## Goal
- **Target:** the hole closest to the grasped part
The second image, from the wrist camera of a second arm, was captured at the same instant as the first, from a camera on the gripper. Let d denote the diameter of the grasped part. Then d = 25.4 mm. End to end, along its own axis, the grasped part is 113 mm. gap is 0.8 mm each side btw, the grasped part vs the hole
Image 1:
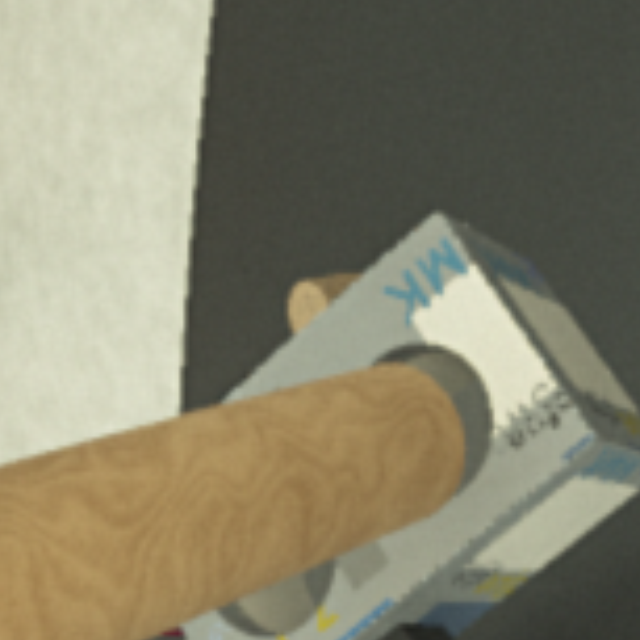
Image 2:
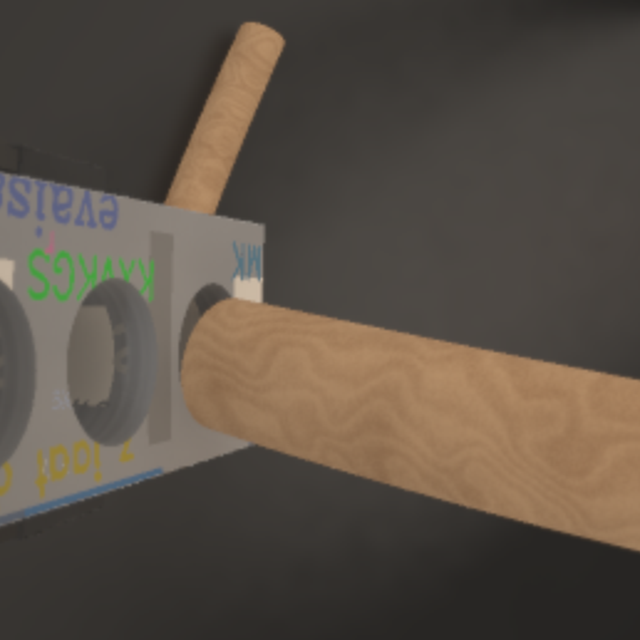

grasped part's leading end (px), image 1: (395, 443)
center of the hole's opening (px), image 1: (416, 426)
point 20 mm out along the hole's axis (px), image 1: (358, 412)
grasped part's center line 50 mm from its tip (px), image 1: (196, 511)
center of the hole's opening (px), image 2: (212, 353)
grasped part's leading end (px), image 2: (227, 364)
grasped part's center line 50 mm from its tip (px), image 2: (457, 423)
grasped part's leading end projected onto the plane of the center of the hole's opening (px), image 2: (205, 363)
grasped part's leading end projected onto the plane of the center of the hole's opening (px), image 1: (408, 446)
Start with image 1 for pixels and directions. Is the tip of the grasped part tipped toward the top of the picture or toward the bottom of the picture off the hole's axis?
up
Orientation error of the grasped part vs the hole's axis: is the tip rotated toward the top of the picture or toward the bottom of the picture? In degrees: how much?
up, 16.1°
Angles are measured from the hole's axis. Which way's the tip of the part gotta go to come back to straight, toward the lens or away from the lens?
Away
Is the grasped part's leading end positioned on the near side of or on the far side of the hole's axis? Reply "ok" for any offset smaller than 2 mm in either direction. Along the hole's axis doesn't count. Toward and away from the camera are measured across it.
ok
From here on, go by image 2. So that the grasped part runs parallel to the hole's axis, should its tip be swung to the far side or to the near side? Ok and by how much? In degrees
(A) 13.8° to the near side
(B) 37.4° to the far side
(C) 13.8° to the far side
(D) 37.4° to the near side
A
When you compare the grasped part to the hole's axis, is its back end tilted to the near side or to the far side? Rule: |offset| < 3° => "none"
near side
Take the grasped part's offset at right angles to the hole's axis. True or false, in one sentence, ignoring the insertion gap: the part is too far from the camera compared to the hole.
False, it is not too far from the camera.
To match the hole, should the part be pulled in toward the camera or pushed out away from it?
Pushed out
